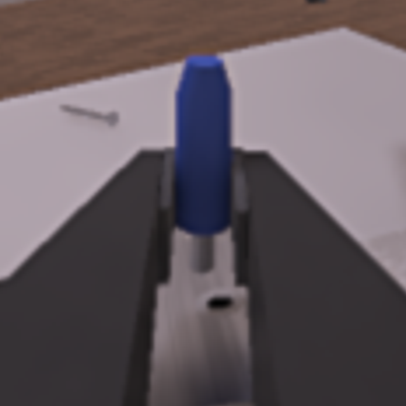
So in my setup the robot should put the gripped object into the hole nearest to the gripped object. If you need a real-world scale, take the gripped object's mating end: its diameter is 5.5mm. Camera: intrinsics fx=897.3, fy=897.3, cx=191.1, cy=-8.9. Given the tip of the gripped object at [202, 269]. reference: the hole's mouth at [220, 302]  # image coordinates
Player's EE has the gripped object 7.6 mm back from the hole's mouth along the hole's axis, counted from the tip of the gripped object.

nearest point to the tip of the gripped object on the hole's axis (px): [216, 271]
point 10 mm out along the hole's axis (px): [215, 261]
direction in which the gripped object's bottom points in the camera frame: [-0.01, 0.98, 0.21]

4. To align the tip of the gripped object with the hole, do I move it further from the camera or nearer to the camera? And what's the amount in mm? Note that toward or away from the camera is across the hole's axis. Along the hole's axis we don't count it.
nearer, 1 mm
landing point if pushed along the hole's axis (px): [206, 301]
